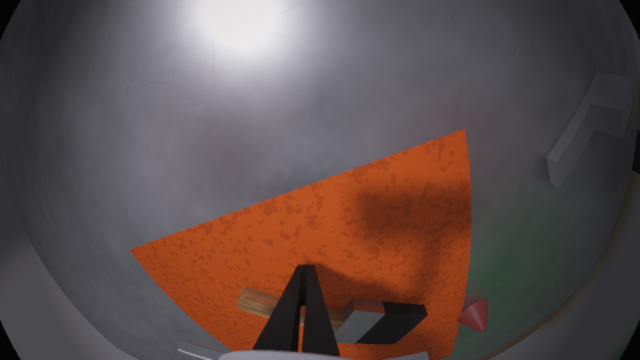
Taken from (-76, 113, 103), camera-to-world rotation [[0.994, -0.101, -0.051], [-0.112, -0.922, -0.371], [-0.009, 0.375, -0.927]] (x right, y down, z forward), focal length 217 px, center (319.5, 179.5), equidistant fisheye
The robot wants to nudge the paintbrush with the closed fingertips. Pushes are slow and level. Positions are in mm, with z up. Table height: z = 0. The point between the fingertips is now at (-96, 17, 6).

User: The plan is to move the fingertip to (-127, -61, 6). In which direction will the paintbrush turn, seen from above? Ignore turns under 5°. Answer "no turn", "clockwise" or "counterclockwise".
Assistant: counterclockwise
